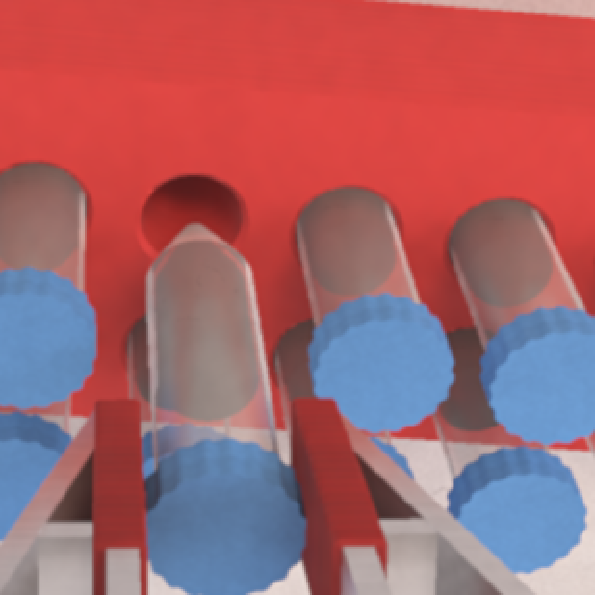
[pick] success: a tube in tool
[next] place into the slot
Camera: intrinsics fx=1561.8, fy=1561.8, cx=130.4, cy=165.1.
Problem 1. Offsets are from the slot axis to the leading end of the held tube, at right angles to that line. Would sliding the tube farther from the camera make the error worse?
No

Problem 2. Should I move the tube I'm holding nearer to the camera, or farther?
I should move it farther.

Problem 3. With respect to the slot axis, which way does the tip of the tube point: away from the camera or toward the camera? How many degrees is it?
0°

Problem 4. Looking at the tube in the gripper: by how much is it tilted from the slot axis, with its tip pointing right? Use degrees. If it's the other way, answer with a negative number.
0

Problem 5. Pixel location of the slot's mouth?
(191, 222)

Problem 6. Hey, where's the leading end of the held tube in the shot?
(194, 234)

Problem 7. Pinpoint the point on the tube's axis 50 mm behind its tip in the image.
(219, 488)

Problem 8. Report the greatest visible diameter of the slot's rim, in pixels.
102 px

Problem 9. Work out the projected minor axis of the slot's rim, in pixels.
87 px

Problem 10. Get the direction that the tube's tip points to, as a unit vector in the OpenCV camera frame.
[-0.02, -0.48, 0.88]

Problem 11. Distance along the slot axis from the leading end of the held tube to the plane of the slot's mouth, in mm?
5.7 mm

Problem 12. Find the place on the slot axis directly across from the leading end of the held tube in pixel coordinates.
(194, 245)

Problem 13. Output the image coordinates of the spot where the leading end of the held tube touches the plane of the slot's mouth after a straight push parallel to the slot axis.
(192, 212)

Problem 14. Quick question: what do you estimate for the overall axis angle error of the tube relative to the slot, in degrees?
0°
